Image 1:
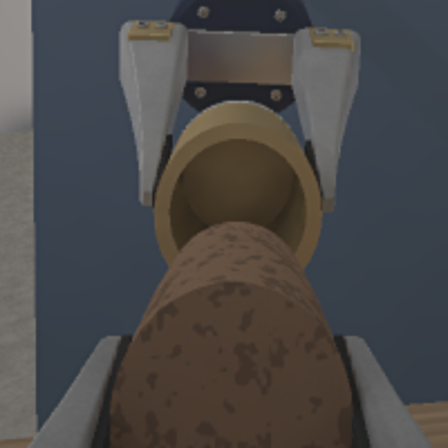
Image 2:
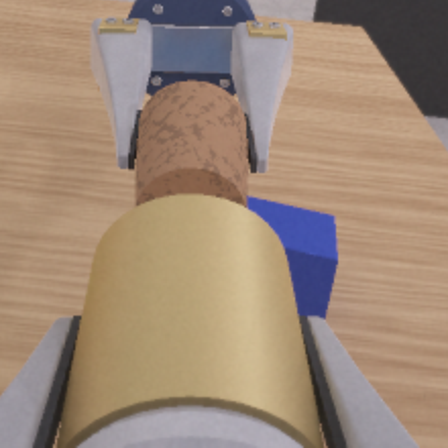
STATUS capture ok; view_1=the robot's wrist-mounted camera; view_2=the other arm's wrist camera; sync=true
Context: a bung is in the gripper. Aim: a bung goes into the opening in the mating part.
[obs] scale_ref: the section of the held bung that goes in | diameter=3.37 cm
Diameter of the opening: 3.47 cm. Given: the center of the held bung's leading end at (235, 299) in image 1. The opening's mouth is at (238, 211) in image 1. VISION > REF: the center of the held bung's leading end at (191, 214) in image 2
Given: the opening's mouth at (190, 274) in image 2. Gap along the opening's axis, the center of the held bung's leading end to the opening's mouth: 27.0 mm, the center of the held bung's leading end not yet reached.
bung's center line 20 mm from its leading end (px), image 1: (233, 351)
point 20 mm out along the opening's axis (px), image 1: (238, 239)
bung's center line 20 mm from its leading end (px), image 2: (192, 164)
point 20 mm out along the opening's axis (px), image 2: (190, 205)
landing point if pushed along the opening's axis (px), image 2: (191, 306)
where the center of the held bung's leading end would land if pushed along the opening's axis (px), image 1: (235, 251)
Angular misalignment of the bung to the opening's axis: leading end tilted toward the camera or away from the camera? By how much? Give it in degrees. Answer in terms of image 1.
0°
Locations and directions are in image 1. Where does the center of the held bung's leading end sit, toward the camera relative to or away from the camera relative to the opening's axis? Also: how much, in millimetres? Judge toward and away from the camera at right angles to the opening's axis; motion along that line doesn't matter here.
away, 9.2 mm
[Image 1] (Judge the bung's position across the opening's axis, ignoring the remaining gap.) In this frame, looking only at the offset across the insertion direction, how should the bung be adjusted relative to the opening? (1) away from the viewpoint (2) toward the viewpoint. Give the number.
2
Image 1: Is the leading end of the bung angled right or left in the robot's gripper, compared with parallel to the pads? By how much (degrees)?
right, 1°
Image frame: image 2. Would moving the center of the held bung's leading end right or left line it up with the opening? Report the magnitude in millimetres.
left, 0.3 mm
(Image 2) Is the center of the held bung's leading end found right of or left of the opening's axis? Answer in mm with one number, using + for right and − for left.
0.3
